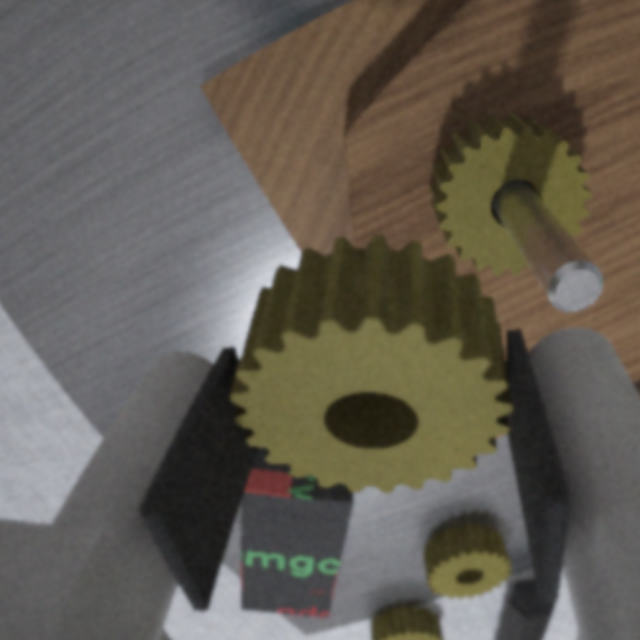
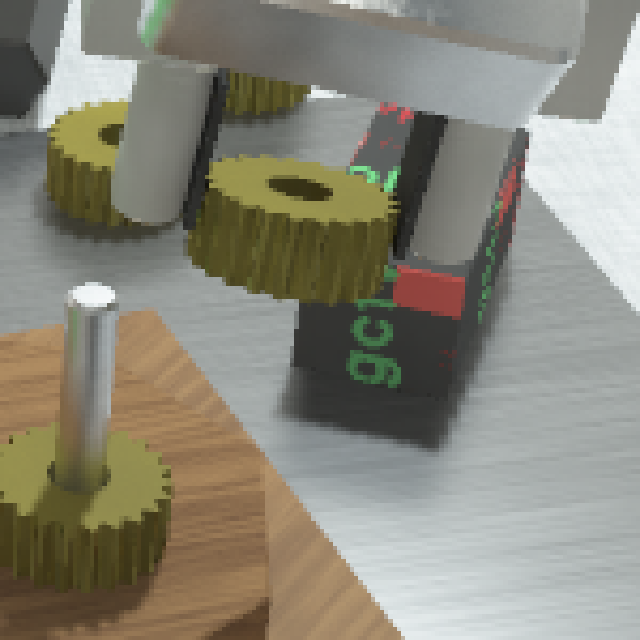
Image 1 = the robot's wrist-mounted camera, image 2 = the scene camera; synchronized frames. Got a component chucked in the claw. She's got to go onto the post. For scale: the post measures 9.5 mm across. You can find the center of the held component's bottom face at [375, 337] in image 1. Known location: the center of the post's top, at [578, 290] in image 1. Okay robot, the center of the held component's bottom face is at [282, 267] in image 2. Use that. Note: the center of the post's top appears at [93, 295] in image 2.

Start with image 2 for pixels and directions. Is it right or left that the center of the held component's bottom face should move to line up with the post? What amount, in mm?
Left, 32 mm

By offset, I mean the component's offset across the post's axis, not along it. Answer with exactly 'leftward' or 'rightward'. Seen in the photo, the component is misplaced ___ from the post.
rightward

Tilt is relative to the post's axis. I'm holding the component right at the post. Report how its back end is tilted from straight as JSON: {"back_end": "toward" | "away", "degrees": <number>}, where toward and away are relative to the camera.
{"back_end": "away", "degrees": 12.5}

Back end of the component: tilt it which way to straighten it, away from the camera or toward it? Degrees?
Toward the camera, 12.5°

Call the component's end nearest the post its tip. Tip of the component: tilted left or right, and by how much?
Left by 5.1°

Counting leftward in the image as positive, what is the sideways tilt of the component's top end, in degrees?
-5.1°
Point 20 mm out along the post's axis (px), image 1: [626, 360]
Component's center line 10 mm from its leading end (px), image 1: [372, 392]
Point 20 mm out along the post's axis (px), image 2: [101, 198]
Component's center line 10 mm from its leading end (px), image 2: [294, 214]
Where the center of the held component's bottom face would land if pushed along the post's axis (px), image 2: [277, 305]
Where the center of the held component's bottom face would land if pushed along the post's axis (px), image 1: [372, 308]
